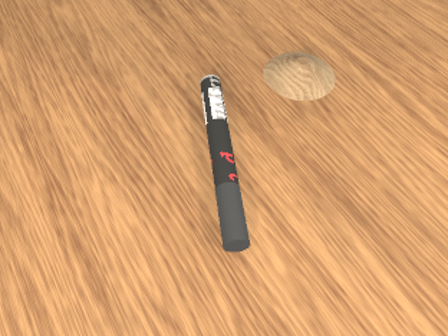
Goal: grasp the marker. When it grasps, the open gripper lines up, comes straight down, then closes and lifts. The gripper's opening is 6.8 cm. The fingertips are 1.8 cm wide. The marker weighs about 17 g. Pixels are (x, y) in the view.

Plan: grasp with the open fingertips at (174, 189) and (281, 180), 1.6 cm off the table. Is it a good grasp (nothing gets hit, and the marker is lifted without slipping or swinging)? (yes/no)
no
